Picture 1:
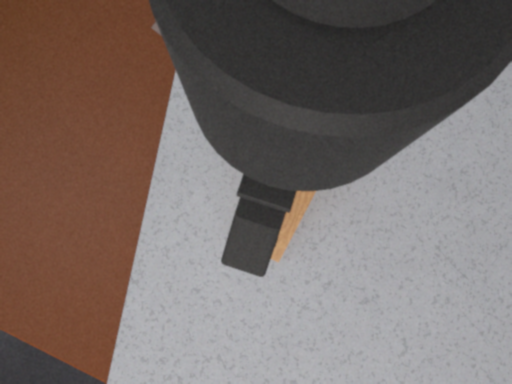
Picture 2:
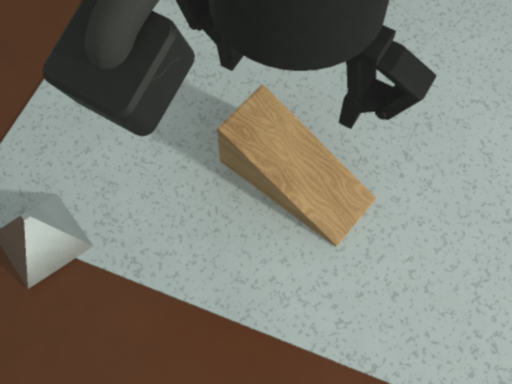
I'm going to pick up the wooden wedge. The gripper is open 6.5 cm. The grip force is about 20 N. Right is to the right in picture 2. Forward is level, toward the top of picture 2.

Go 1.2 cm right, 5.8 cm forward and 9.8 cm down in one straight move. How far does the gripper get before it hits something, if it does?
All the way
